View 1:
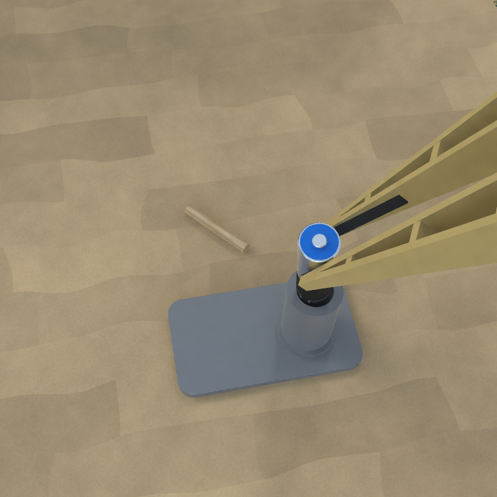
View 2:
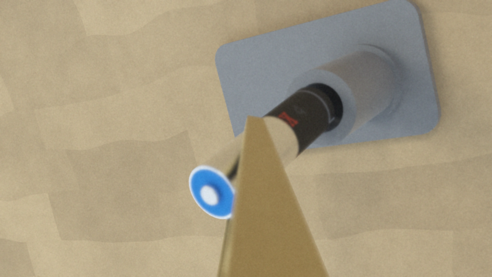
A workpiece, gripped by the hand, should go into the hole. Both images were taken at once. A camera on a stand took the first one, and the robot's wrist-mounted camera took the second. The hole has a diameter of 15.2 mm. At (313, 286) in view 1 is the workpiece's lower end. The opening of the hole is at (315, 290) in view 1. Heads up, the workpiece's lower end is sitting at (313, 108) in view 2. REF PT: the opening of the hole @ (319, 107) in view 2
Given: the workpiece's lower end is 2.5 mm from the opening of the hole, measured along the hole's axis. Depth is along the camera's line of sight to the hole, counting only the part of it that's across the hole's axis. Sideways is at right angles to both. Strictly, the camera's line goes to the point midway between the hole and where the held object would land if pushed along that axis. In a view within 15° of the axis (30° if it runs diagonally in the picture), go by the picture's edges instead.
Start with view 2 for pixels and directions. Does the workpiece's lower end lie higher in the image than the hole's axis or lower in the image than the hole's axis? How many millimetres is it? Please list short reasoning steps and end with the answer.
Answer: Tip at (313, 108), hole at (319, 107)
Gap along the axis ≈ 2.5 mm
Pushed straight in, it lands at (316, 106)
Its miss has a component of 2.1 px up in the image
Scale that way ≈ 3.36 px/mm
Offset = 2.1 / 3.36 = 0.6 mm
Answer: higher, 0.6 mm
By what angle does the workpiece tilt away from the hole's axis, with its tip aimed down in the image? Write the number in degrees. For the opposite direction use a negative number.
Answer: -7
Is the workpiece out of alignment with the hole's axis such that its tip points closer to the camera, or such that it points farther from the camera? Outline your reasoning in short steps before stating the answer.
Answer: If it were straight, the workpiece would be seen about 29° from end-on
It's seen about 38° from end-on
Its tail end leans 38 - 29 = 9° farther from the camera, so its tip points closer to the camera
Answer: closer
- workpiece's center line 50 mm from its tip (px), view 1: (319, 241)
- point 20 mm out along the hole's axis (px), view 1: (320, 266)
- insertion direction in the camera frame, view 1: [-0.02, 0.51, 0.86]
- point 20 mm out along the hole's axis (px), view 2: (288, 124)
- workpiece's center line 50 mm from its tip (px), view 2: (212, 193)
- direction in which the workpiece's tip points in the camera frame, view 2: [0.56, -0.43, 0.71]
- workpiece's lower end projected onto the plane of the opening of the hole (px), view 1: (313, 289)
